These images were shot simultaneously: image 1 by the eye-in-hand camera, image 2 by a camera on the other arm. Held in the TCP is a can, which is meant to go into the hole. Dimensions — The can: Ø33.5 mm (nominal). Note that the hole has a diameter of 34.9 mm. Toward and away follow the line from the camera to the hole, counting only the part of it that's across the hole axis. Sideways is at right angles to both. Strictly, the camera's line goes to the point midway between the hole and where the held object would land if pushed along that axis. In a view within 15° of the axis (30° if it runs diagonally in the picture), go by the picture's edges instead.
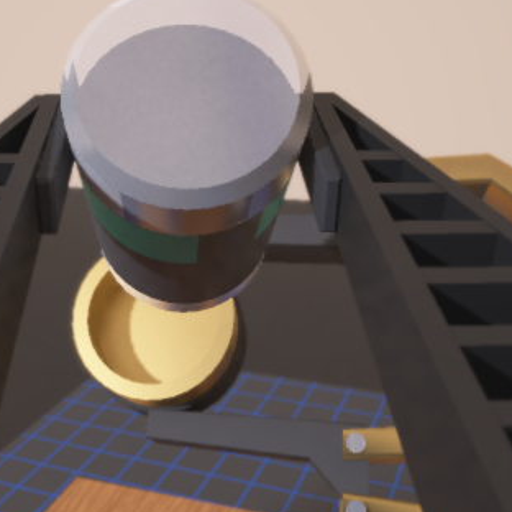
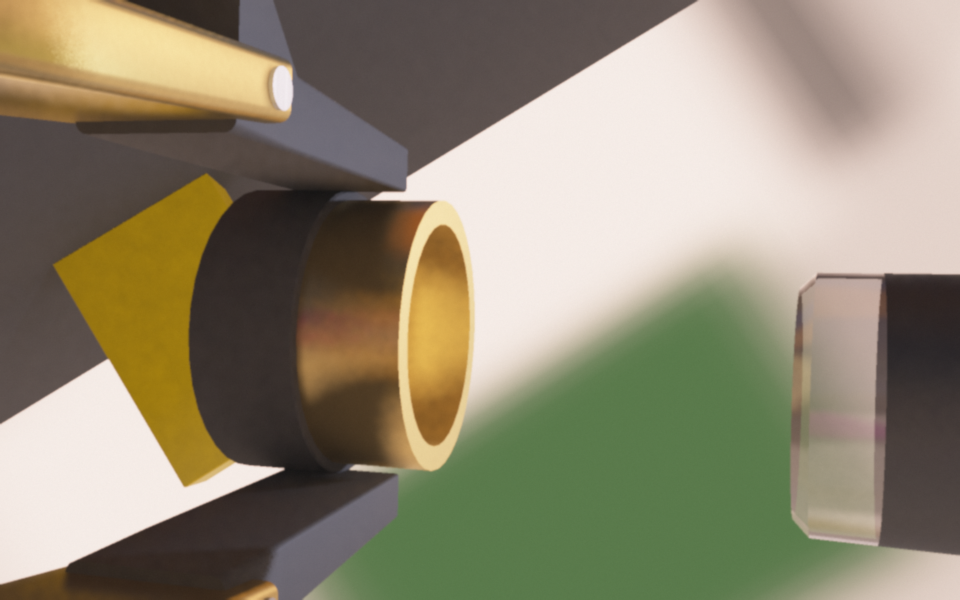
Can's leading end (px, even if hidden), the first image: (183, 232)
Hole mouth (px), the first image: (152, 315)
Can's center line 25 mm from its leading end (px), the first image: (184, 189)
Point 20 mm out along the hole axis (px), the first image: (138, 296)
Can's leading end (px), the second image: (797, 402)
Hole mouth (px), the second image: (442, 334)
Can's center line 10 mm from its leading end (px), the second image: (882, 407)
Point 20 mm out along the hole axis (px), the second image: (568, 340)
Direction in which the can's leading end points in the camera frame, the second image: [-0.93, -0.02, 0.37]
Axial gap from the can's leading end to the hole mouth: 52.0 mm
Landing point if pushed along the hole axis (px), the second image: (412, 381)
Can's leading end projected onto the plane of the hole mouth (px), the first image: (209, 295)
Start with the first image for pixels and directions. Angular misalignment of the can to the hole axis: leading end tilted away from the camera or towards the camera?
Away
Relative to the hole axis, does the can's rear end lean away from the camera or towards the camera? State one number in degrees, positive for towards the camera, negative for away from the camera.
5
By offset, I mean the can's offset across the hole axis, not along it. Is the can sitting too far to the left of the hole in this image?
No
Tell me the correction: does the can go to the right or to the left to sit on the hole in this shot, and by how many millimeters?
To the left, 15.4 millimeters
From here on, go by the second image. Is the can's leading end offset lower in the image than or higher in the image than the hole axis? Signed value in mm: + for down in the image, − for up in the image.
7.1
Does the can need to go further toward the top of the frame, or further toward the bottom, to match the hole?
Further toward the top
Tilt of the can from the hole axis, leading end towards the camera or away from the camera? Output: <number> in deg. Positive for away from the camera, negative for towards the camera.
8
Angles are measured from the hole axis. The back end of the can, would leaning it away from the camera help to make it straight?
Yes
